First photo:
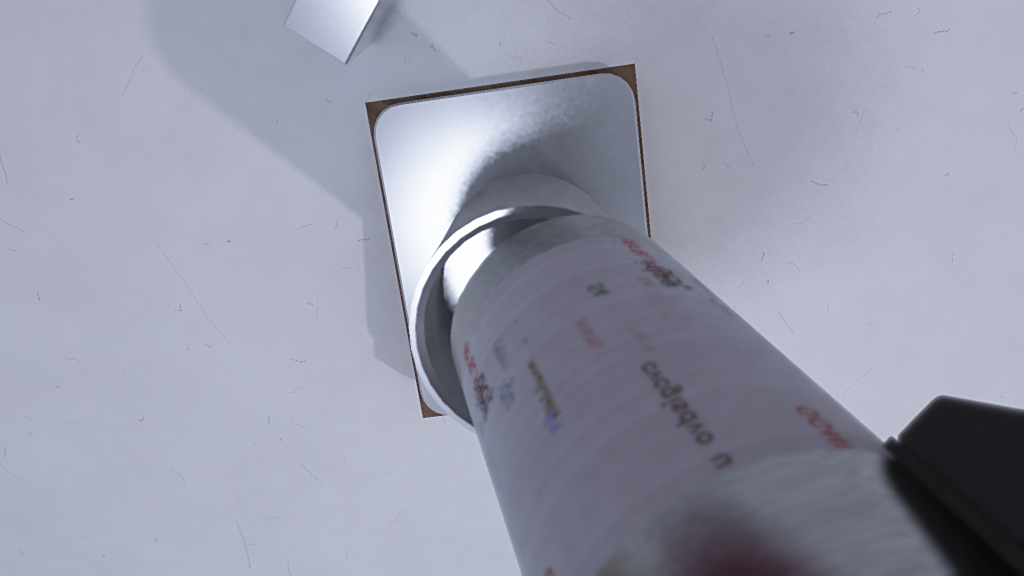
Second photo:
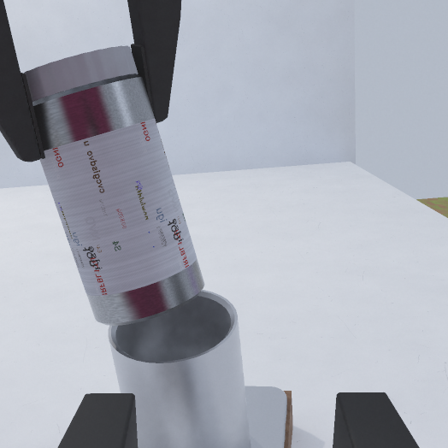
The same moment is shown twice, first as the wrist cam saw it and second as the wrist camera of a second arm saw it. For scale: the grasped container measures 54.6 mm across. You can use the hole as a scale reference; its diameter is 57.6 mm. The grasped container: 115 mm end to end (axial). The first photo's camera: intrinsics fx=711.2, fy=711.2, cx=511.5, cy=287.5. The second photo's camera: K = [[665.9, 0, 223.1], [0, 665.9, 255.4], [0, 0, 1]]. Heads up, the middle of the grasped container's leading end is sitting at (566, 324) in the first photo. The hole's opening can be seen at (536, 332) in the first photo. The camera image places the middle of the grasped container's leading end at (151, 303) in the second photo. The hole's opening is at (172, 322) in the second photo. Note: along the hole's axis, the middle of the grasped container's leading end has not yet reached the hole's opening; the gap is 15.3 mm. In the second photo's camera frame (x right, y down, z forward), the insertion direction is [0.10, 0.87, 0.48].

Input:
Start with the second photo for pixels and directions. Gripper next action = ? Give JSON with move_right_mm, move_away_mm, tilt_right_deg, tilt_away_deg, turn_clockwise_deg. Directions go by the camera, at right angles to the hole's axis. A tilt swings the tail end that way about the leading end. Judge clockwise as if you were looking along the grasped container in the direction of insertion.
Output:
{"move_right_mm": 8.8, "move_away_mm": 3.4, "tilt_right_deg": 8, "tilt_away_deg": -16, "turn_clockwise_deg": 0}
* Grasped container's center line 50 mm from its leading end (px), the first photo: (656, 461)
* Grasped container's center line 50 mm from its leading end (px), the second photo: (118, 203)
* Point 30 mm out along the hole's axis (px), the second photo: (164, 270)
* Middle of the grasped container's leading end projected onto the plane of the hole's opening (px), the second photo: (155, 329)
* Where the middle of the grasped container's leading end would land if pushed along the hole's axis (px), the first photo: (562, 306)
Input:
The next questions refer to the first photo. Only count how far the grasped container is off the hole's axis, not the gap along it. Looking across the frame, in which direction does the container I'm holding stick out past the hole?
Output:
To the right.
